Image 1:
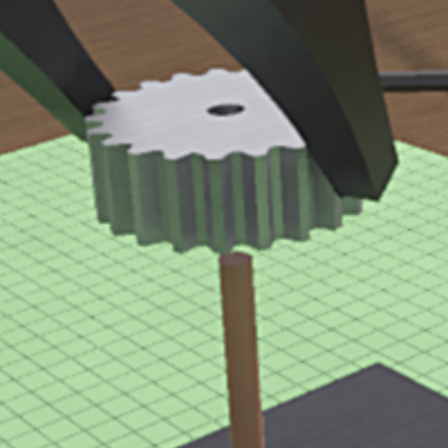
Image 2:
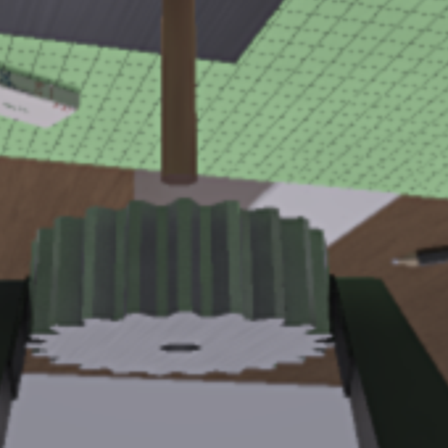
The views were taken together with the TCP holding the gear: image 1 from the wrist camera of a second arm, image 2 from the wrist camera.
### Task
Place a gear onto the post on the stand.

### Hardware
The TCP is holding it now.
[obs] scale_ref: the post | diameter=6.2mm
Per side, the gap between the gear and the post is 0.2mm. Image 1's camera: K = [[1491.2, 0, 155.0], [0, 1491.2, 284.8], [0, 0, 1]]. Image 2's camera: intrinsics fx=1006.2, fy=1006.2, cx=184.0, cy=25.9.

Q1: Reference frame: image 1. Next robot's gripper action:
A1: It's lined up and straight, so slide it straight on.
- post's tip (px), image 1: (235, 258)
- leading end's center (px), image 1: (231, 198)
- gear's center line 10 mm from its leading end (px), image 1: (227, 143)
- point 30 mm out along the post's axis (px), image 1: (224, 93)
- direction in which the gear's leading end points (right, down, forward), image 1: [0.08, 0.90, 0.42]
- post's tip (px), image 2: (179, 179)
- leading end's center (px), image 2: (179, 246)
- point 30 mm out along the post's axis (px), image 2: (180, 366)
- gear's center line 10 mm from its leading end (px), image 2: (180, 308)
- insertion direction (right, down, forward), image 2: [-0.01, -0.88, 0.48]
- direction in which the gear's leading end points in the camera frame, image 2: [-0.01, -0.88, 0.48]
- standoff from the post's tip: 11.3 mm
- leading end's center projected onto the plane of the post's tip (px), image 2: (179, 179)
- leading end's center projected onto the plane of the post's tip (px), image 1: (235, 258)

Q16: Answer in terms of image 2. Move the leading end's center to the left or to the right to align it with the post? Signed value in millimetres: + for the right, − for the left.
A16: 0.0
